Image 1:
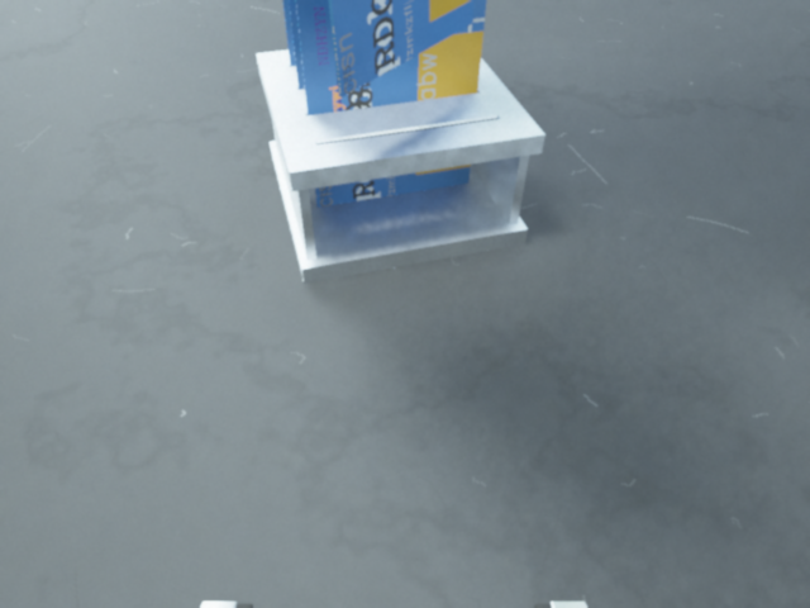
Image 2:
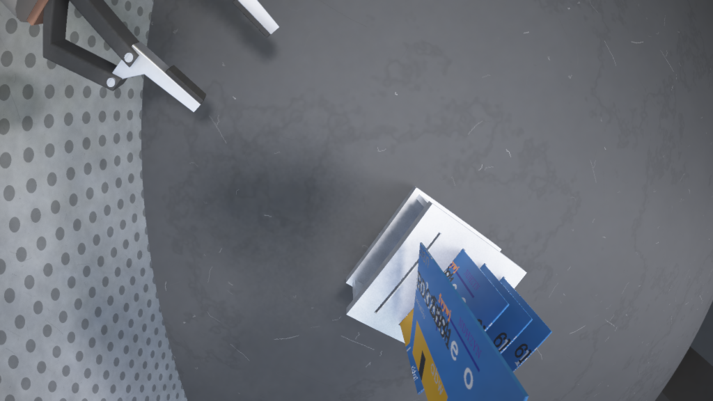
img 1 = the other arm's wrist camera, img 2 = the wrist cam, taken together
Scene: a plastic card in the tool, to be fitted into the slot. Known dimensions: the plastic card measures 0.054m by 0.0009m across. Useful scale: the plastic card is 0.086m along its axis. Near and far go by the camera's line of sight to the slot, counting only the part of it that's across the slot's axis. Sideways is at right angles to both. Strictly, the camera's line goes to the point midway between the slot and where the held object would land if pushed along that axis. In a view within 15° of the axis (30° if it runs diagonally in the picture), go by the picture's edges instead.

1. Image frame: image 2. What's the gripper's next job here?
Twist the plastic card 34° clockwise, as seen from its back end. Then push it straight in.
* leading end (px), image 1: (411, 57)
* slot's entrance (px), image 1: (409, 129)
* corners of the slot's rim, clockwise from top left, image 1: (320, 141), (493, 116), (494, 118), (321, 143)
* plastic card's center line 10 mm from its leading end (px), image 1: (410, 19)
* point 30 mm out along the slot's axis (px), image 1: (411, 25)
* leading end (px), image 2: (415, 297)
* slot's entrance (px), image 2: (407, 275)
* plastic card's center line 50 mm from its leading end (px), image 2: (450, 374)
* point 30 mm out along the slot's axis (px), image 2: (419, 308)
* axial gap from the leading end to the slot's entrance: 21 mm
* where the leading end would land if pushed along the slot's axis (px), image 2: (407, 275)
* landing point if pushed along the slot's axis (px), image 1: (409, 129)
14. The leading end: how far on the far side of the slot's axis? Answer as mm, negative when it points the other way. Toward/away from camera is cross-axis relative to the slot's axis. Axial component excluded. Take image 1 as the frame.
0
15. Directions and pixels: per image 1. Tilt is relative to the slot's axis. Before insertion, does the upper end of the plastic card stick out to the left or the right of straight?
left
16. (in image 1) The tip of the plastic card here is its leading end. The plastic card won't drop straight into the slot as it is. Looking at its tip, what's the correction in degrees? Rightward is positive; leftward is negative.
-2°
